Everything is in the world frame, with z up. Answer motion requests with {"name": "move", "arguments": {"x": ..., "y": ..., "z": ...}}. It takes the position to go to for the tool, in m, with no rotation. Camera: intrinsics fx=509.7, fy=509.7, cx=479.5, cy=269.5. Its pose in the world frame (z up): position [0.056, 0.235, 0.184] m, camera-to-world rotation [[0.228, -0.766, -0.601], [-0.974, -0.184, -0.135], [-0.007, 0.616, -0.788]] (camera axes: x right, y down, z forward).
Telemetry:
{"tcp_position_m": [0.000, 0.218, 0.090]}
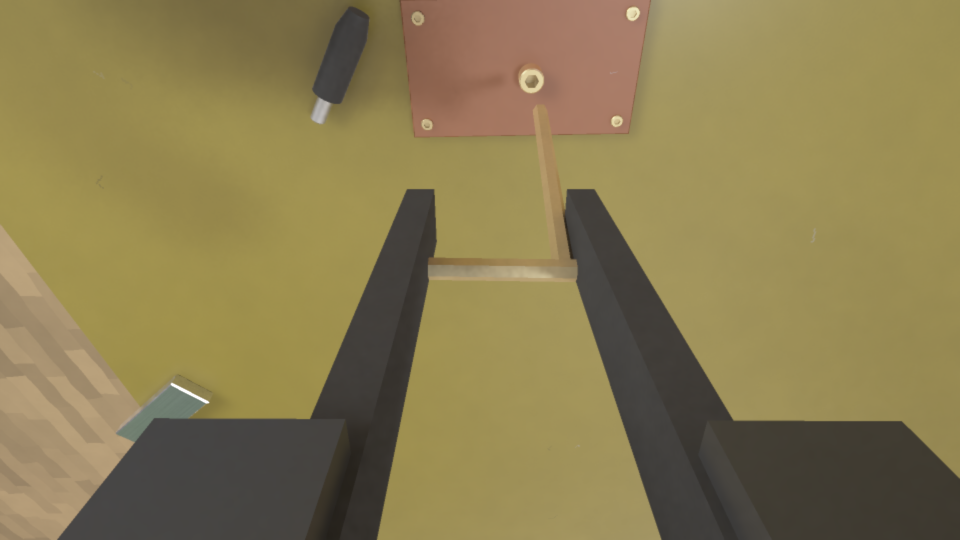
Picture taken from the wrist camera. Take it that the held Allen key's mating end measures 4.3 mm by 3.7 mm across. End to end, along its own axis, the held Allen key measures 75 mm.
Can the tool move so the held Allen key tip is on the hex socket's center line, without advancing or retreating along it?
{"name": "move", "arguments": {"x": 0.000, "y": 0.218, "z": 0.090}}
